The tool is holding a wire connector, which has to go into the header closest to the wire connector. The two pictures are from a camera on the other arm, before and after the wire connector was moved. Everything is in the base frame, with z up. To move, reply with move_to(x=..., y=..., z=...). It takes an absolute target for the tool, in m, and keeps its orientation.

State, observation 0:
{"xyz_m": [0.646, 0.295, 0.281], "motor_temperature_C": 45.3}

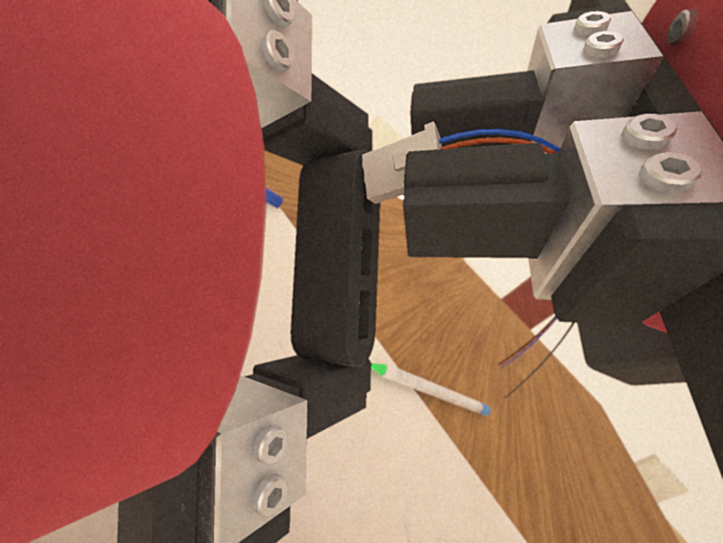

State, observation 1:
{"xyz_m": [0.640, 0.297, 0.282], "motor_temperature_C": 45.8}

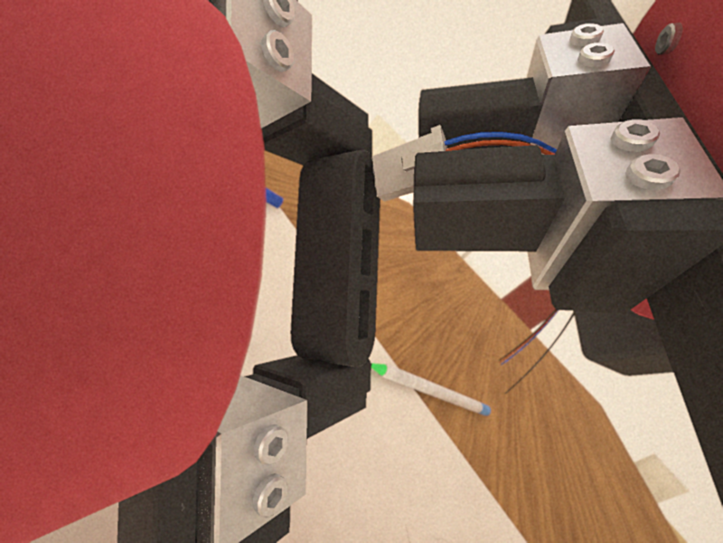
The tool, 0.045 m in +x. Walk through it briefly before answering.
Now at [0.640, 0.297, 0.282]
Move by [0.045, 0.000, 0.000]
x: 0.640 + 0.045 = 0.685
y: 0.297 + 0.000 = 0.297
z: 0.282 + 0.000 = 0.282
Answer: move_to(x=0.685, y=0.297, z=0.282)
